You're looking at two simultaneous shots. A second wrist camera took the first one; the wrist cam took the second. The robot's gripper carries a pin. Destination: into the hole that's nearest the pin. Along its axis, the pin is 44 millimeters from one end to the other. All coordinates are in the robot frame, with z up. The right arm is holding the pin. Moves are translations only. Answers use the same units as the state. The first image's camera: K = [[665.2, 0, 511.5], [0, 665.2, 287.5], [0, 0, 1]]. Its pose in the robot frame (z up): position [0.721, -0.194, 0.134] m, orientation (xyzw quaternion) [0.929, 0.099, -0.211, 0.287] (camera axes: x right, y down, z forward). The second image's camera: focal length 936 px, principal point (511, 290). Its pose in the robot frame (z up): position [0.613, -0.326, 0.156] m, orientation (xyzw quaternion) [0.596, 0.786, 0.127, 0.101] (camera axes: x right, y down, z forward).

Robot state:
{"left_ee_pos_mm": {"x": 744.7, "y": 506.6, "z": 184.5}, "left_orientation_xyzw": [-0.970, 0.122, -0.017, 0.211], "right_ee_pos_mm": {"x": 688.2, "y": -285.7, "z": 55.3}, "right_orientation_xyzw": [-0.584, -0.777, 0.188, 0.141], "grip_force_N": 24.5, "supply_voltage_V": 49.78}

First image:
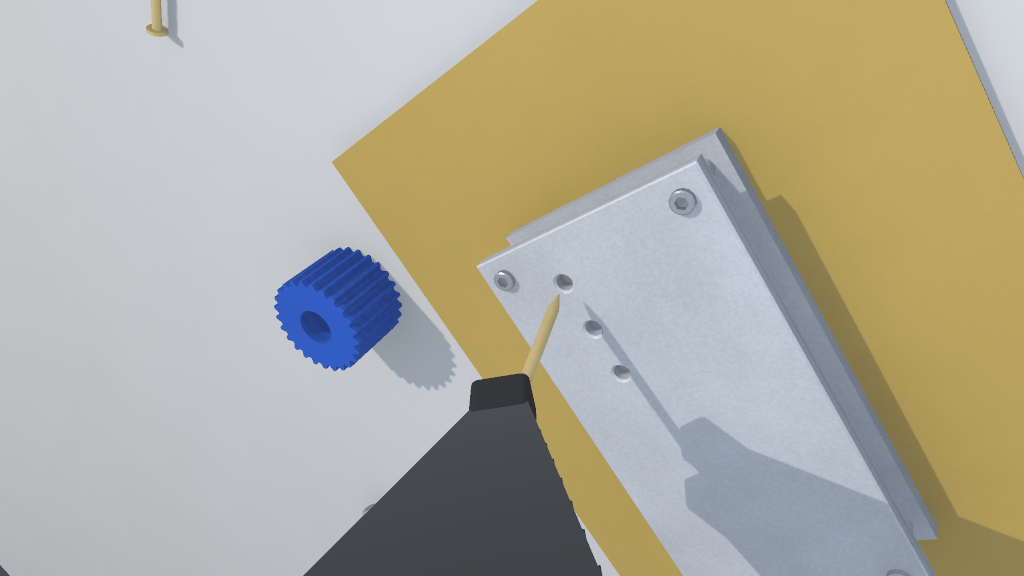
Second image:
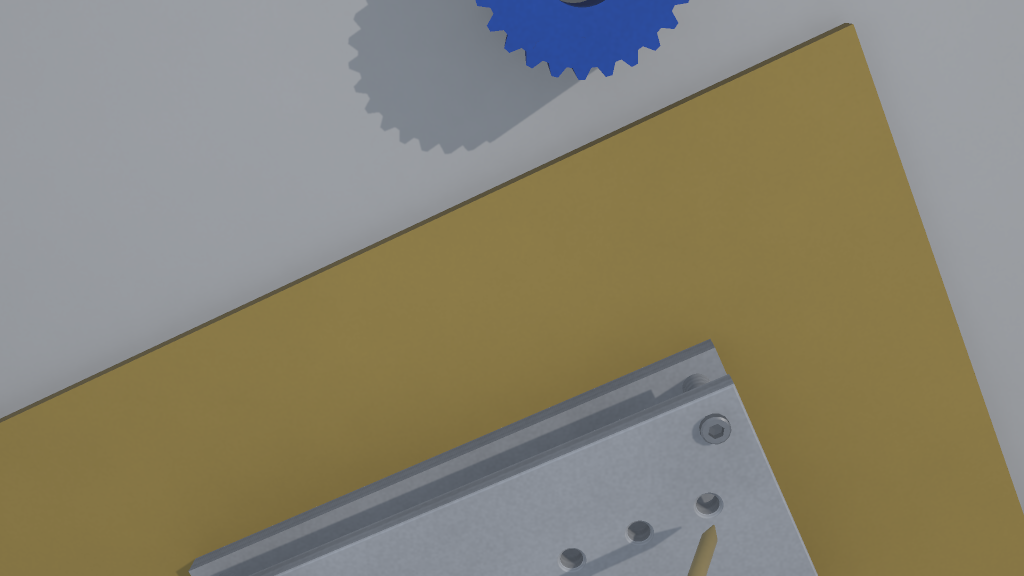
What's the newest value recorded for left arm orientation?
[-0.970, 0.122, -0.017, 0.211]
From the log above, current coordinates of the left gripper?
{"x": 744.7, "y": 506.6, "z": 184.5}
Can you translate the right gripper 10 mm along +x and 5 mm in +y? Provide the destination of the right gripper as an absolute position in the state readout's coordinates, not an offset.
{"x": 698.2, "y": -280.7, "z": 55.3}
